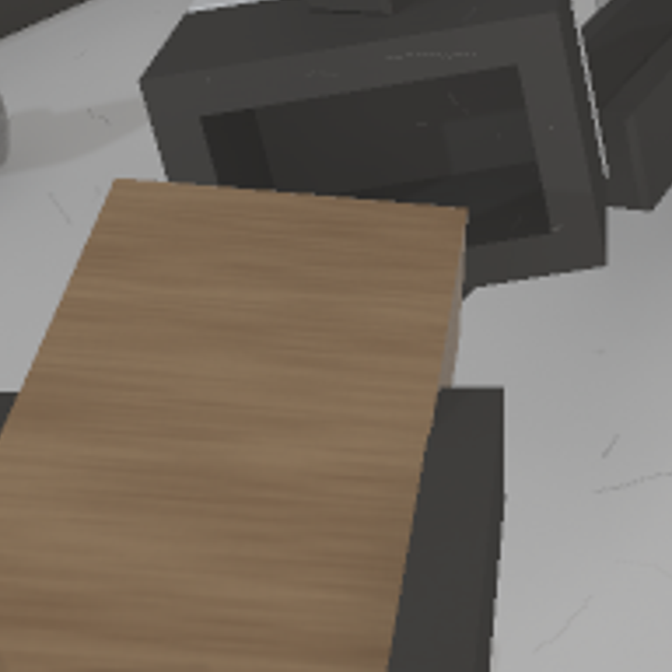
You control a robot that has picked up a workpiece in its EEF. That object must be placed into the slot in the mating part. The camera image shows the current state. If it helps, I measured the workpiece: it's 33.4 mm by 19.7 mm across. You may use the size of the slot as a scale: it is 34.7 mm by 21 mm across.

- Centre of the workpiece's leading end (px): (295, 258)
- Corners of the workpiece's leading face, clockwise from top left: (123, 178), (462, 208), (454, 332), (138, 306)
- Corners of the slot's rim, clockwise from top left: (199, 116), (517, 64), (552, 233), (245, 283)
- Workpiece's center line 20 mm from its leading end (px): (244, 438)
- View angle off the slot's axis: 31°
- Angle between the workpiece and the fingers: 17°
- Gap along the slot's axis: 14.7 mm
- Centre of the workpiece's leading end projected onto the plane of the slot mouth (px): (323, 182)
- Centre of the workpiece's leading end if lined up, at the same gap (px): (357, 251)

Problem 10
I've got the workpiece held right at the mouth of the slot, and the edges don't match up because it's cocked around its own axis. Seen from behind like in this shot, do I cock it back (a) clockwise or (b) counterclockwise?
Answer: b

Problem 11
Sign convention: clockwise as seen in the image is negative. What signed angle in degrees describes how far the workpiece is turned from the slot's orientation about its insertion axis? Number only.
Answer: -15

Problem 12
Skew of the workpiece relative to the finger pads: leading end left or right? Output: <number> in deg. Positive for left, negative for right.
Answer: -3

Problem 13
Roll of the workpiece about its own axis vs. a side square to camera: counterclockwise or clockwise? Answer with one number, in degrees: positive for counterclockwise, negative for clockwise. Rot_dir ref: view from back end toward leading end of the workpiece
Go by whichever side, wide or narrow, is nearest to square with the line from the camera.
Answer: 12

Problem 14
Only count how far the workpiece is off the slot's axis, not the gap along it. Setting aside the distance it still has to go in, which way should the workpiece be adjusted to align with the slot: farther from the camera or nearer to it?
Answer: Nearer

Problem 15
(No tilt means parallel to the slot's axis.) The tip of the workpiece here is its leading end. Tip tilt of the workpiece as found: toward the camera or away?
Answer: As found, the tip is tilted 17° toward the camera.

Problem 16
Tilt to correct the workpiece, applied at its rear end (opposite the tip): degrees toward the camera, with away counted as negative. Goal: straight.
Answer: 17°

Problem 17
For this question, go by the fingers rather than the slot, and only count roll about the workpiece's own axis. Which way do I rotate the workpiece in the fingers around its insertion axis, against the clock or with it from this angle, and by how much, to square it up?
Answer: Against the clock, 5°
